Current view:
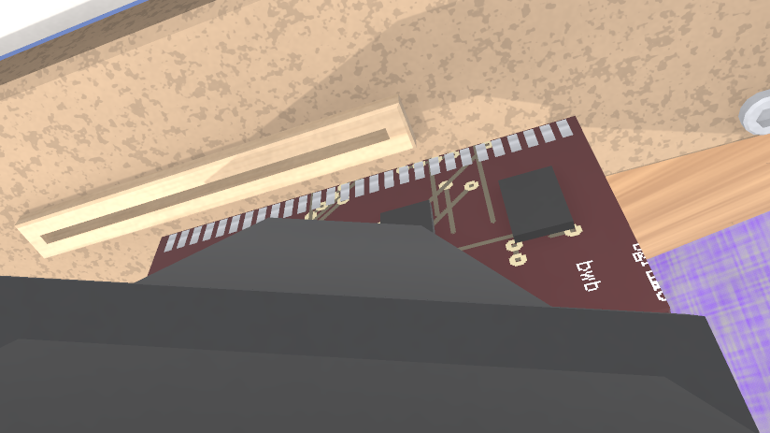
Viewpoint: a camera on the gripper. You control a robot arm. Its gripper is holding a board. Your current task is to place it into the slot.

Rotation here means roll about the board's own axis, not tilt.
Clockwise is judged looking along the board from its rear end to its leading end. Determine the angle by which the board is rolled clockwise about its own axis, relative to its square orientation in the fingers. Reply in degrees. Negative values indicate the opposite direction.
-23

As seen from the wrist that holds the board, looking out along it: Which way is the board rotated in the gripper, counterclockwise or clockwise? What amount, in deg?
23° counterclockwise
